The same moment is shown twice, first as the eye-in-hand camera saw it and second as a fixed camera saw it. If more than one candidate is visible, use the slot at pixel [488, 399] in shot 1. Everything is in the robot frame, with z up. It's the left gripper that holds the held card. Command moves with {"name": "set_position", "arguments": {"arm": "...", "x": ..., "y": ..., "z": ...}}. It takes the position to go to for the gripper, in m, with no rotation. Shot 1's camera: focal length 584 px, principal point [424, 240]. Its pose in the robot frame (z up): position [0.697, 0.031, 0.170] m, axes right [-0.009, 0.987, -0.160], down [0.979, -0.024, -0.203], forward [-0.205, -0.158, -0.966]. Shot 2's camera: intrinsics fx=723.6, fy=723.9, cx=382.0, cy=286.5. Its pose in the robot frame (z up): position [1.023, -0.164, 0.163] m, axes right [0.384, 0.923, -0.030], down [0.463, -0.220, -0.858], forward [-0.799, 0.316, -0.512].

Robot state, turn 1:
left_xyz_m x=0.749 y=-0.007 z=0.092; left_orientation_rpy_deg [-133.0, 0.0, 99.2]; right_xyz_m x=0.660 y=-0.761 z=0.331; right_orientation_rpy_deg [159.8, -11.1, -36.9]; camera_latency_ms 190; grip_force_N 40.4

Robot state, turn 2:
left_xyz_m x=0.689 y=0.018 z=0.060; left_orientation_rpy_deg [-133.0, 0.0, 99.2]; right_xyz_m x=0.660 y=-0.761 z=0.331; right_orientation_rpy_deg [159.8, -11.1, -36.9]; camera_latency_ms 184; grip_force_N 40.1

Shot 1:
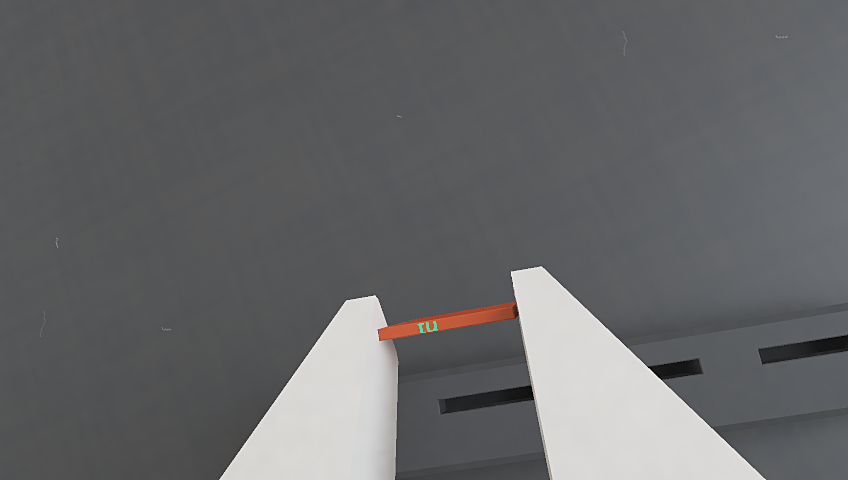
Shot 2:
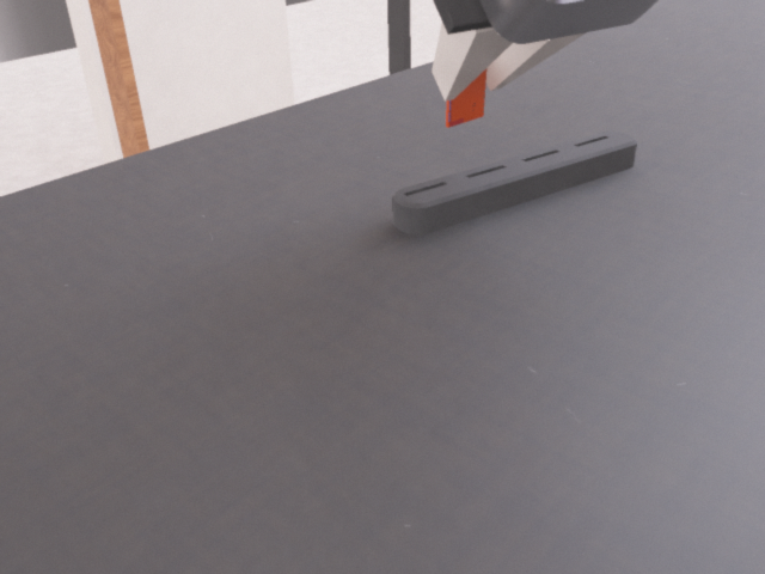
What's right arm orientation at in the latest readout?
[159.8, -11.1, -36.9]
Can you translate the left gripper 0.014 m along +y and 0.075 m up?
{"name": "set_position", "arguments": {"arm": "left", "x": 0.689, "y": 0.032, "z": 0.135}}
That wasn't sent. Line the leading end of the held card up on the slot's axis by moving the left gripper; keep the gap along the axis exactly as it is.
{"name": "set_position", "arguments": {"arm": "left", "x": 0.709, "y": 0.021, "z": 0.060}}
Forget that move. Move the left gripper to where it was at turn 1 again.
{"name": "set_position", "arguments": {"arm": "left", "x": 0.749, "y": -0.007, "z": 0.092}}
